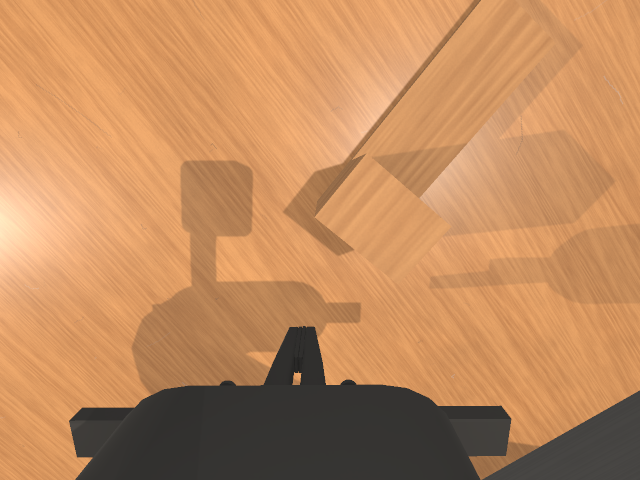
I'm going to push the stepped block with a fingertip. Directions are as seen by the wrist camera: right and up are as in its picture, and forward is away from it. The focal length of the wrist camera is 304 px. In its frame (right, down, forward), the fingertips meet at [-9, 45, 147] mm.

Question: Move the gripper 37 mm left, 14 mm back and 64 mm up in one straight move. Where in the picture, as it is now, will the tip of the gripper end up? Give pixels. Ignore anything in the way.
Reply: [217, 197]

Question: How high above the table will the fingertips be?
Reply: 50 mm

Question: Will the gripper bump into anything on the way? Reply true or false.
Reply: false
